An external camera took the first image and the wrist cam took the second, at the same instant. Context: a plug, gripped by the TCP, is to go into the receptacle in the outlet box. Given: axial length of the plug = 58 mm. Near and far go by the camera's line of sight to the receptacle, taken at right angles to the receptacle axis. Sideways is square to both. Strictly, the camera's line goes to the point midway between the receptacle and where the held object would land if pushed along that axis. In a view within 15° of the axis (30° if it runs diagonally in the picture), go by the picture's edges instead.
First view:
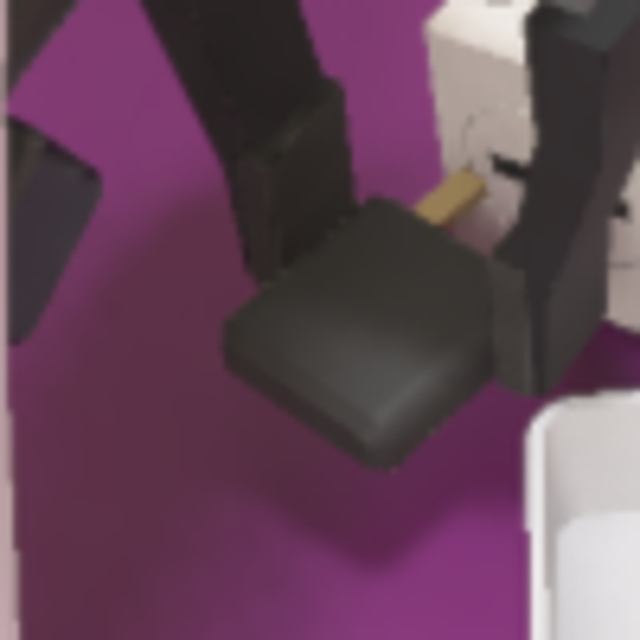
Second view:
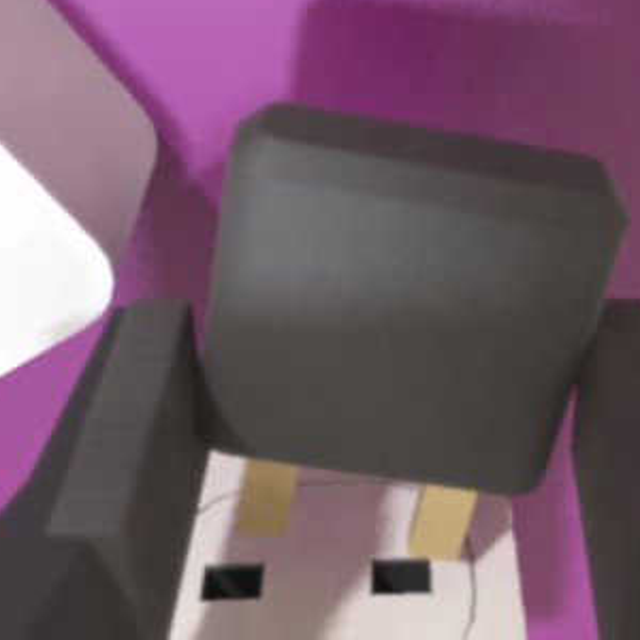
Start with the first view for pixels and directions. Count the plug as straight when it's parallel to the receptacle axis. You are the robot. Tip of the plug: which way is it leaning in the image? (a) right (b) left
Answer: a
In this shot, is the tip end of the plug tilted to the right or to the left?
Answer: It's tilted to the right.
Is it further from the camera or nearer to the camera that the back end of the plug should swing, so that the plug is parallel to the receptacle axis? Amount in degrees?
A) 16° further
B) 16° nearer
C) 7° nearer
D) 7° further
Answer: C
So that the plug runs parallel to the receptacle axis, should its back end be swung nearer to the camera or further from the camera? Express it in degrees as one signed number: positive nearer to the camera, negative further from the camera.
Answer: 7
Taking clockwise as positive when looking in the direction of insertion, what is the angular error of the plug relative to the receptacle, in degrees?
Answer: 2°
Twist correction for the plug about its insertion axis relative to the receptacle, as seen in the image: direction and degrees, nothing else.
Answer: counterclockwise 2°
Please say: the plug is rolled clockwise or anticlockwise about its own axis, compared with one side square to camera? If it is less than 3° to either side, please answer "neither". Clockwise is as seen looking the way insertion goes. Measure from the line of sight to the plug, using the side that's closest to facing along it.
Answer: Anticlockwise
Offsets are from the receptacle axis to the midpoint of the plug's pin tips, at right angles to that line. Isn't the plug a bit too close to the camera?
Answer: No
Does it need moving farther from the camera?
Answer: No.
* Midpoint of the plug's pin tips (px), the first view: [520, 207]
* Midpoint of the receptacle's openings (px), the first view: [560, 187]
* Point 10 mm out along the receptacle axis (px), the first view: [532, 222]
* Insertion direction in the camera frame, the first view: [0.46, -0.54, 0.70]
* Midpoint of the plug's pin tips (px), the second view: [346, 537]
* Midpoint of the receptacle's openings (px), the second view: [317, 578]
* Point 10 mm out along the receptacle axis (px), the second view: [313, 526]
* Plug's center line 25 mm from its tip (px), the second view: [381, 388]
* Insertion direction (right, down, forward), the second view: [0.00, 0.87, 0.50]
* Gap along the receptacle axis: 7.3 mm
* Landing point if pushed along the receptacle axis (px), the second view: [348, 575]
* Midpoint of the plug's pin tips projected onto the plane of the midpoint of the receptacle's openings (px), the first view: [541, 181]
